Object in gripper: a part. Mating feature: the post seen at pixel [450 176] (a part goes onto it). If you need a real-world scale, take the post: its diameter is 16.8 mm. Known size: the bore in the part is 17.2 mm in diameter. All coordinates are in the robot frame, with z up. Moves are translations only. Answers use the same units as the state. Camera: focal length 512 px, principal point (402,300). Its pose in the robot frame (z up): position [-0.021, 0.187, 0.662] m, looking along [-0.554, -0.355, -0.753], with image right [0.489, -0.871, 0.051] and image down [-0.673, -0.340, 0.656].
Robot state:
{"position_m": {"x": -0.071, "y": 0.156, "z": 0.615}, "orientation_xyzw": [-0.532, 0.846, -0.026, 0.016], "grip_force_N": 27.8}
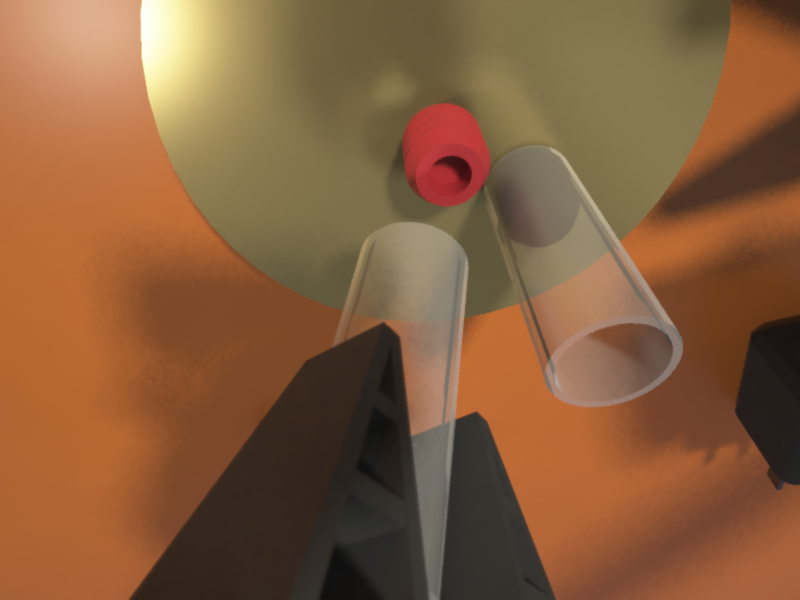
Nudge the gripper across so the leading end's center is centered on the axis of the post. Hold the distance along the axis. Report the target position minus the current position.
{"x": 0.013, "y": -0.001, "z": 0.000}
